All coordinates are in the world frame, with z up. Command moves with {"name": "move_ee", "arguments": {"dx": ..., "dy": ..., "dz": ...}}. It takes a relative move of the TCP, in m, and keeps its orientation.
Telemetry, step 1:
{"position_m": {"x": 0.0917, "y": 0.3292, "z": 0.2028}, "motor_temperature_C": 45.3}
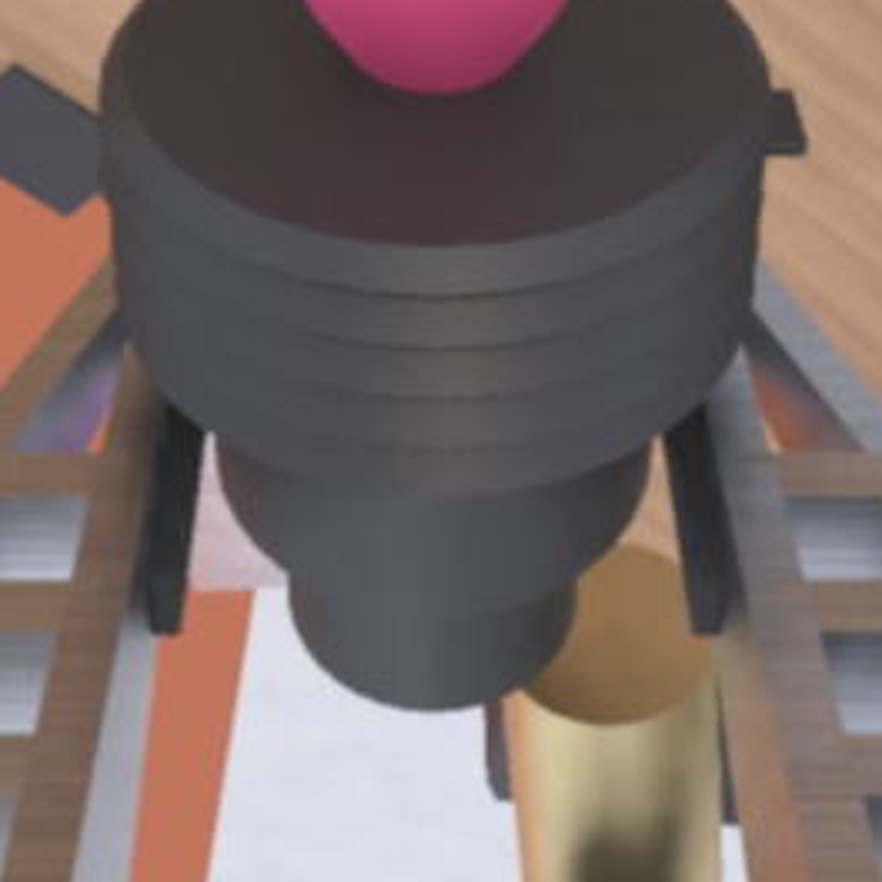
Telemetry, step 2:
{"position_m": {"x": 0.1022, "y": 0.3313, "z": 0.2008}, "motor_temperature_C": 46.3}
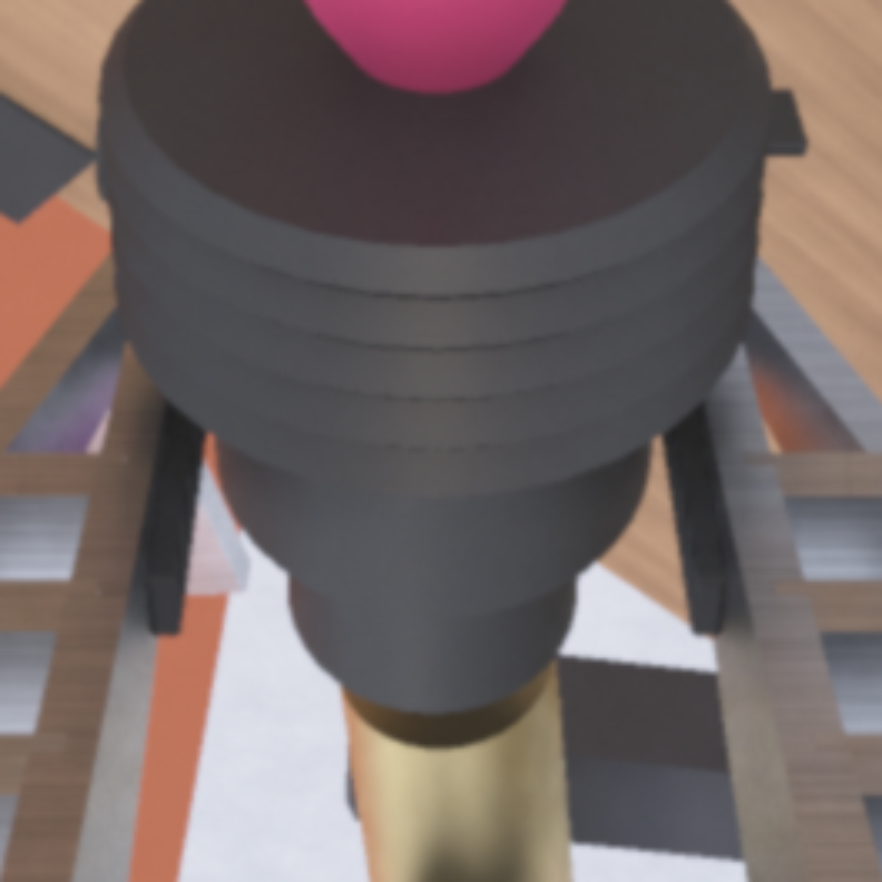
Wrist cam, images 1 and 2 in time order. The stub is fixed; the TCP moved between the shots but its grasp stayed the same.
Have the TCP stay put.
{"name": "move_ee", "arguments": {"dx": 0.0000, "dy": 0.0000, "dz": 0.0000}}
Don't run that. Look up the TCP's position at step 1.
{"x": 0.0917, "y": 0.3292, "z": 0.2028}
